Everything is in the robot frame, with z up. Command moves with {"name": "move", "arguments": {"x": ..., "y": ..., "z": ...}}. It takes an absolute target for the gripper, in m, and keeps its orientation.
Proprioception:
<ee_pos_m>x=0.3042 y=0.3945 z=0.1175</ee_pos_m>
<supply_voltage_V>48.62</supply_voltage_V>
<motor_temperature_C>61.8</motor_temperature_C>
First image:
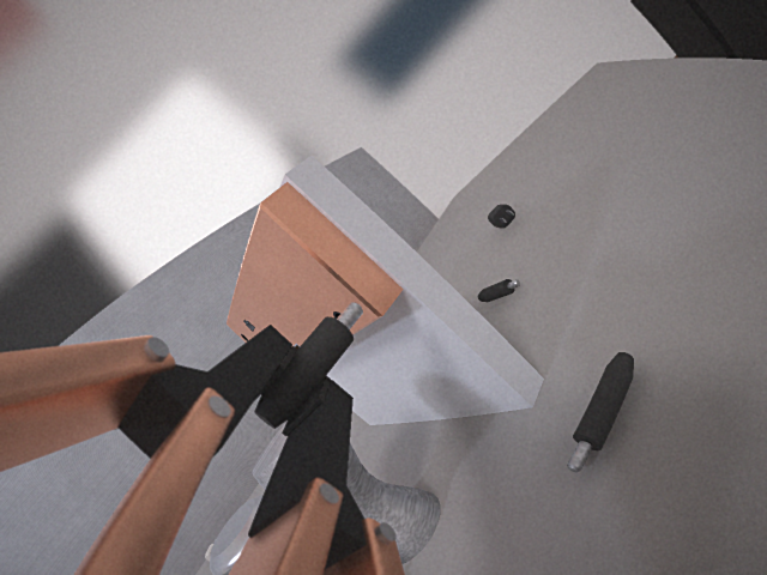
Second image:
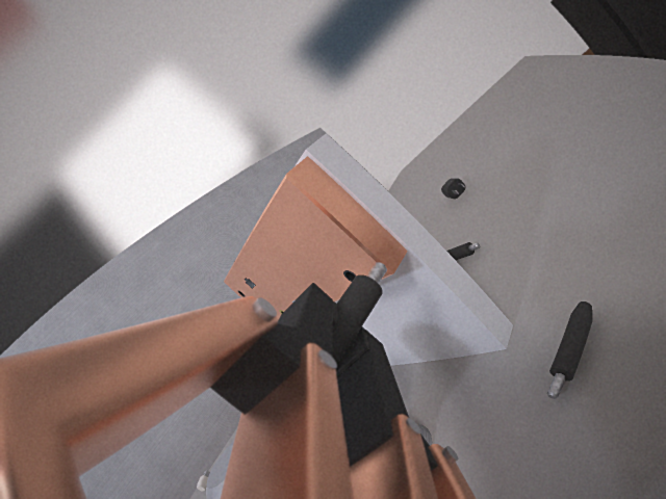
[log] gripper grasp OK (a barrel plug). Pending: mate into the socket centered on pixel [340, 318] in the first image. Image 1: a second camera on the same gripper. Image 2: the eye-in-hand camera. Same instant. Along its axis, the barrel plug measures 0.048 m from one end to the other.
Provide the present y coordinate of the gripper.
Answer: 0.3945 m
